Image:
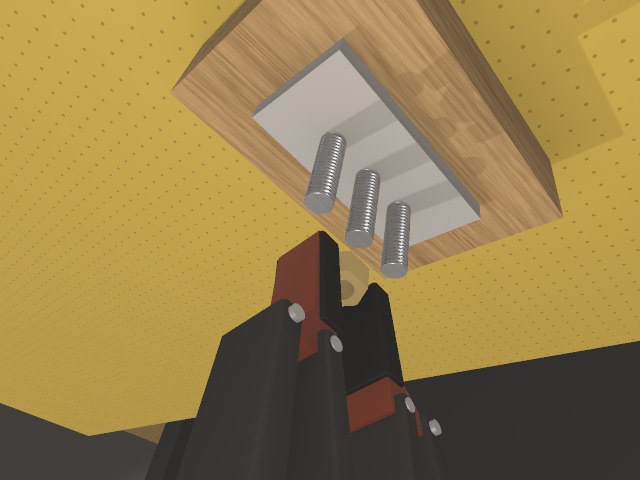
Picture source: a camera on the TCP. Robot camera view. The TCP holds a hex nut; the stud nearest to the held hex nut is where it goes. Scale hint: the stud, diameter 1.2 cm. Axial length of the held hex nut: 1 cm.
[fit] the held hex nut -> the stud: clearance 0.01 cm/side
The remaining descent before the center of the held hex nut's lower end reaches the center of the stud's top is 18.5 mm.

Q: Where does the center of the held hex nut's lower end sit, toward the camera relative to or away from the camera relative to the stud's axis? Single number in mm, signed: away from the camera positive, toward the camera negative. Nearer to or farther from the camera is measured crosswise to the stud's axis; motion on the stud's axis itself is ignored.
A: -3
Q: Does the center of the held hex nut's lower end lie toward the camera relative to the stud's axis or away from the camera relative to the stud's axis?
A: Toward
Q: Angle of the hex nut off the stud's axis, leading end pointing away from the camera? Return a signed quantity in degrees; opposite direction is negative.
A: +8
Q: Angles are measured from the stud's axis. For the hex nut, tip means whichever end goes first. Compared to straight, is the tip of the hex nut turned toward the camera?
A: No
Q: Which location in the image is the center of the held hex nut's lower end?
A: (340, 269)
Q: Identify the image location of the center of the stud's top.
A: (358, 239)
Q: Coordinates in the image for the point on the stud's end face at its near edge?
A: (360, 230)
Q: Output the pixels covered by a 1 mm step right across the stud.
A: 2.4
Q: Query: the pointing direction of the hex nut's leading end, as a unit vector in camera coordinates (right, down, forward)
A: [0.12, -0.67, 0.73]
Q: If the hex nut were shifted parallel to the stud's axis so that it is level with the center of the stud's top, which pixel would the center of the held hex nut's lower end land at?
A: (346, 232)
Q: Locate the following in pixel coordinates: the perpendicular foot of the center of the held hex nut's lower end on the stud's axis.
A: (353, 276)
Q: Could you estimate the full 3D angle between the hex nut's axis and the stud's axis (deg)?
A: 8
